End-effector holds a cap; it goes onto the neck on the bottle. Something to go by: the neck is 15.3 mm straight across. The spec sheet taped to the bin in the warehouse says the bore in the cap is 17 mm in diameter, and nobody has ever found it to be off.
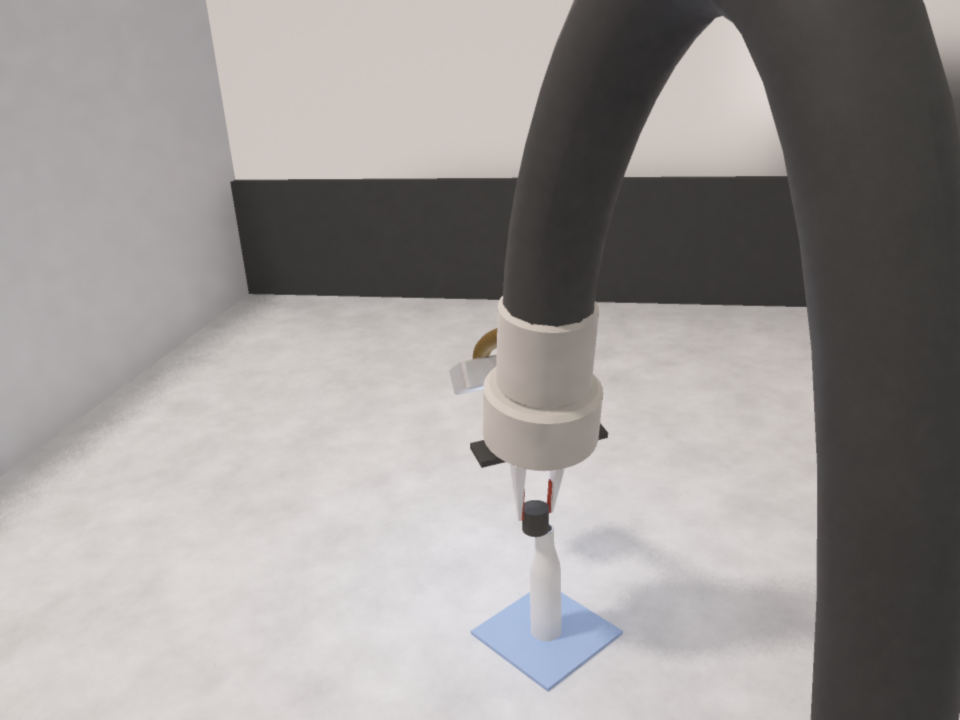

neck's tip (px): [544, 528]
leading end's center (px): [535, 529]
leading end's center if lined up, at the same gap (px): [544, 527]
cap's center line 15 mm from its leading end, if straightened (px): [535, 513]
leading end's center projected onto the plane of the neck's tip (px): [535, 530]
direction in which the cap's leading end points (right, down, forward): [0.04, 0.91, 0.40]
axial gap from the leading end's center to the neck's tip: 0.6 mm
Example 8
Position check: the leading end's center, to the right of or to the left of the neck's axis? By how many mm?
6.8 mm left
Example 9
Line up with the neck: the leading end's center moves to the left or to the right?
right
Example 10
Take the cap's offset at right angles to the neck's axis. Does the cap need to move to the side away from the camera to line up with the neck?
Yes
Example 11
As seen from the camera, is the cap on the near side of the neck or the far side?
near
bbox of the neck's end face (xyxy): [534, 522, 553, 533]
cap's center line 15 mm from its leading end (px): [535, 513]
